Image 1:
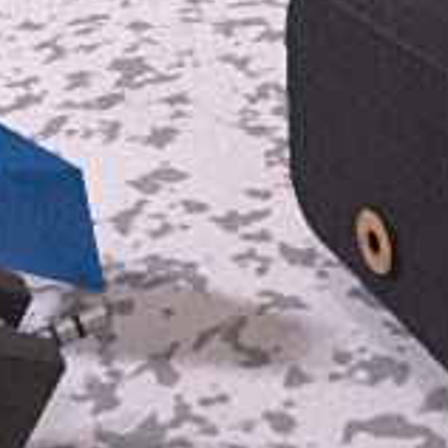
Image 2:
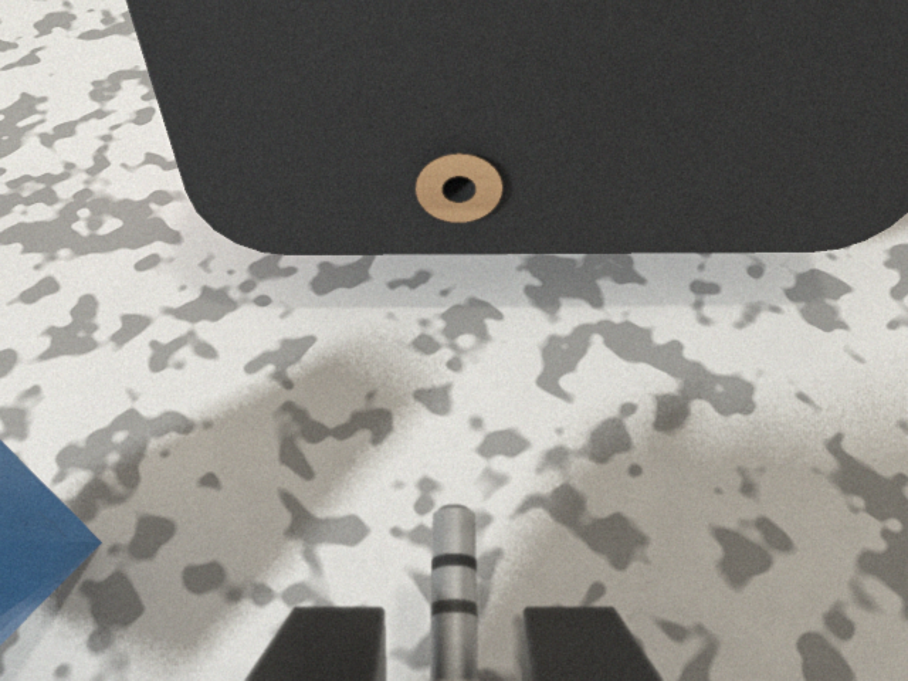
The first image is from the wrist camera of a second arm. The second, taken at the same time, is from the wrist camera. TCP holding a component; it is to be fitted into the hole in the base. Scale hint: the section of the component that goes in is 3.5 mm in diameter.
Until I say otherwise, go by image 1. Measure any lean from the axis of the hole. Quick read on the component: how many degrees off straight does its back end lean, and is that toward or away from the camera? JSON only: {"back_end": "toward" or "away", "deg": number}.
{"back_end": "away", "deg": 5}
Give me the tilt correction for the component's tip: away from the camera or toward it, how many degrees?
Away from the camera, 5°
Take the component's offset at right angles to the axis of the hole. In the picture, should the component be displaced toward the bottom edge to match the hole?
Yes
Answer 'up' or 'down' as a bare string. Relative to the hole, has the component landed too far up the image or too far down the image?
up
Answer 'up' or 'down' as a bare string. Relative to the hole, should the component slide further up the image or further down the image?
down
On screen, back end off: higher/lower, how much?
Lower, 6°
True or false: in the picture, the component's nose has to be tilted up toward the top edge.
False
